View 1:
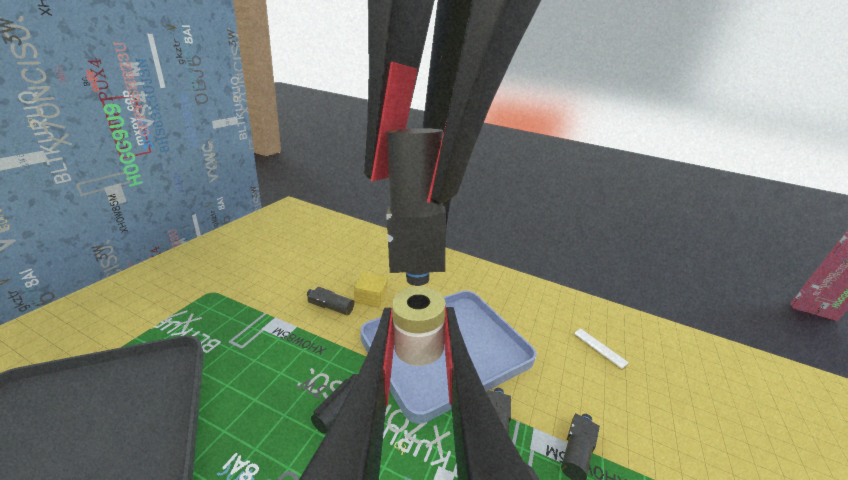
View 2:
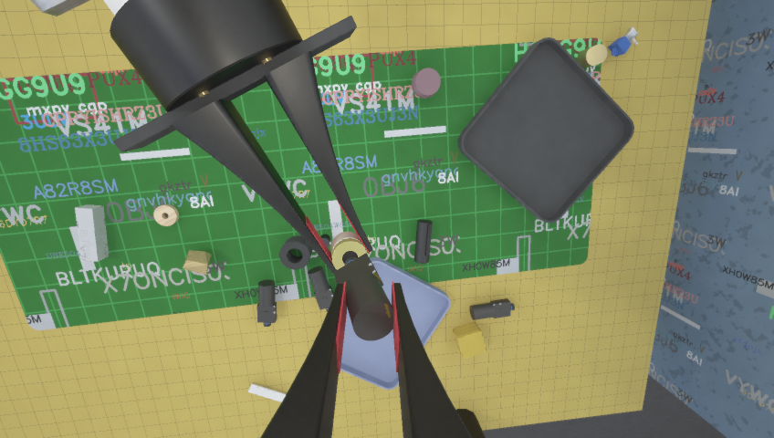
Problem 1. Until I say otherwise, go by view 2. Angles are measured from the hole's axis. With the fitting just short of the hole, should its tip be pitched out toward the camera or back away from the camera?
Back away from the camera
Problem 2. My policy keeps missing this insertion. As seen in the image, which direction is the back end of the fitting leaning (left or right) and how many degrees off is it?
Right, 2 degrees
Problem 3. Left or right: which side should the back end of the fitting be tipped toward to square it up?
Left
